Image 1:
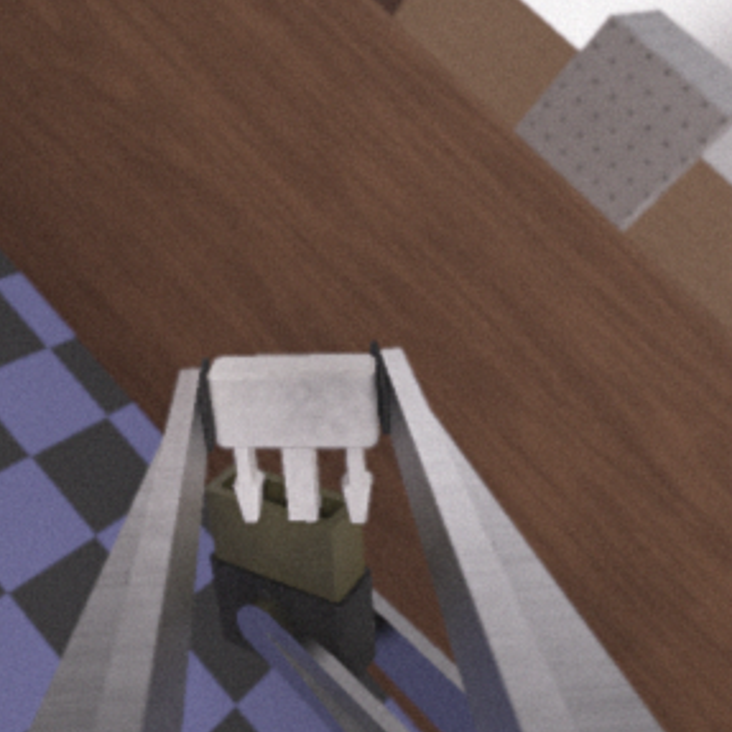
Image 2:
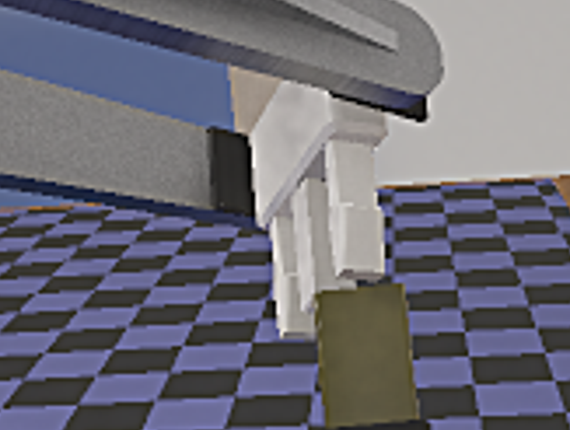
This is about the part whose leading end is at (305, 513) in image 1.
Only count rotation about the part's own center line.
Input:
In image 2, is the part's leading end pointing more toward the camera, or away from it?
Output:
Toward

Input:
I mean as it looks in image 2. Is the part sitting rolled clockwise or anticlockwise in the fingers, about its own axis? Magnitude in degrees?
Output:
Anticlockwise, 11°

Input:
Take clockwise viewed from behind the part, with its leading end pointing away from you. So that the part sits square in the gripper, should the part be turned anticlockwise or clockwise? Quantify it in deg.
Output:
Anticlockwise, 11°

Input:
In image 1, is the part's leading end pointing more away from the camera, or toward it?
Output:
Away

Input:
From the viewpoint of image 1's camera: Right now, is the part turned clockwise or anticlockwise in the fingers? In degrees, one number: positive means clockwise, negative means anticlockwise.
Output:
11
